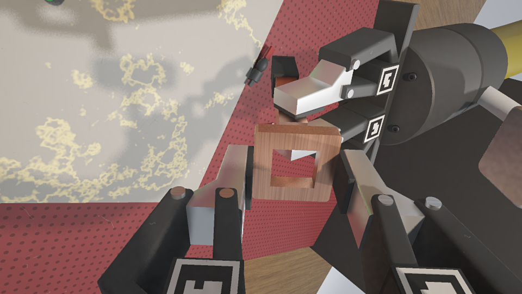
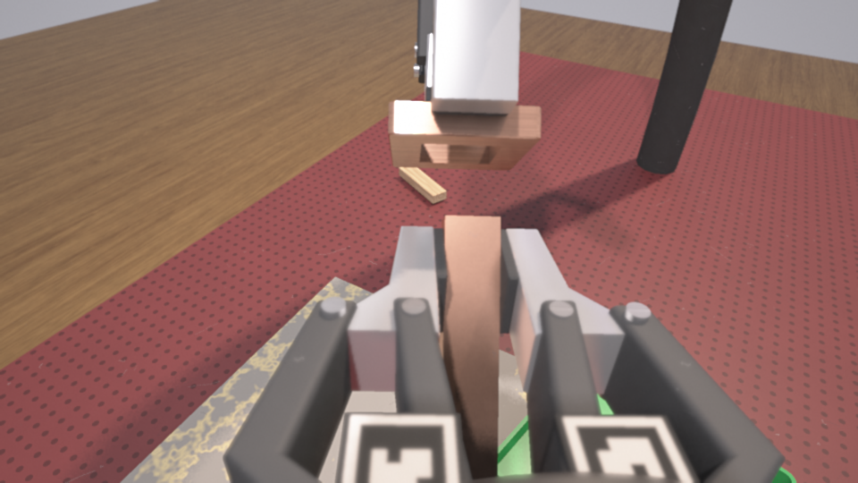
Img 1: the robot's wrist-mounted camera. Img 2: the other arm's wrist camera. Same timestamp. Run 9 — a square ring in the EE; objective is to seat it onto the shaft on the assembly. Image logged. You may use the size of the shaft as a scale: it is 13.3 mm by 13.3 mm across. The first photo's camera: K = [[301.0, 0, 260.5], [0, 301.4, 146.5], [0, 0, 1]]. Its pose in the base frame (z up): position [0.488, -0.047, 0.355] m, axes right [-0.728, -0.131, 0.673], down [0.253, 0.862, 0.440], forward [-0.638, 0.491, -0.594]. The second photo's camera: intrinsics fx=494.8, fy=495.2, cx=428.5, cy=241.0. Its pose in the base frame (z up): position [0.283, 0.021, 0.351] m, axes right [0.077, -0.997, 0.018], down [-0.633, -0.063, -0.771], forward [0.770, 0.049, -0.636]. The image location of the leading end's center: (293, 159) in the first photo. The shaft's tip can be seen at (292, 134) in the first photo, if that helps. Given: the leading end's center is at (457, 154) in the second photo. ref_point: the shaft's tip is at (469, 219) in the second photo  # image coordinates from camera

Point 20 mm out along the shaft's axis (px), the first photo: (295, 158)
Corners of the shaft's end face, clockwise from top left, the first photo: (279, 121), (307, 122), (304, 146), (277, 145)
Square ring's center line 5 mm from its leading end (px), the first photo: (293, 166)
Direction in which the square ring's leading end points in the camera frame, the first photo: [0.02, -0.53, 0.85]
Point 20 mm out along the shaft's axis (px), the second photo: (470, 141)
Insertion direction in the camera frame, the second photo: [-0.02, 1.00, -0.07]
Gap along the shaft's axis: 16.5 mm
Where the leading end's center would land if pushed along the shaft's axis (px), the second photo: (456, 219)
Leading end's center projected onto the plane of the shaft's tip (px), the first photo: (290, 140)

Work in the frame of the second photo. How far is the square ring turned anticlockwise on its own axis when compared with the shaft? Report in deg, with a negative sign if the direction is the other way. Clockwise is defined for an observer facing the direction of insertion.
0

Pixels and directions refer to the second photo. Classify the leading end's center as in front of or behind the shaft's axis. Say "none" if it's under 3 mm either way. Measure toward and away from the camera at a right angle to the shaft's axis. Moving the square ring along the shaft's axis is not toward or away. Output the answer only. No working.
none

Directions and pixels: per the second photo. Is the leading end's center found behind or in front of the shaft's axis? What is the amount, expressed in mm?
Behind, 0.2 mm
